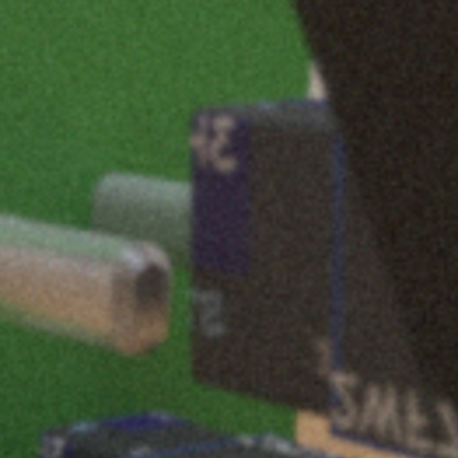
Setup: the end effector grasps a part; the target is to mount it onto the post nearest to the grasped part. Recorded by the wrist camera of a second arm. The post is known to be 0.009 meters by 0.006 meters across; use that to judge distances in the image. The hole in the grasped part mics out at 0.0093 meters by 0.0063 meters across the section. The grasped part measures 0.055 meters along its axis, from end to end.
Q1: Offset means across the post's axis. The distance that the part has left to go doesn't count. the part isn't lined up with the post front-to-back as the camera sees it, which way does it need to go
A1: forward, toward the camera

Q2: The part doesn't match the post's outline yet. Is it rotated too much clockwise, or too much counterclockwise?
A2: It's rotated too much counterclockwise.

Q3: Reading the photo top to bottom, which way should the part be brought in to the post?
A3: Toward the bottom

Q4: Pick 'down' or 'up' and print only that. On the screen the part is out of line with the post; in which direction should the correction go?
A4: down

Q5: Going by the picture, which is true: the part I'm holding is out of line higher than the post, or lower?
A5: higher
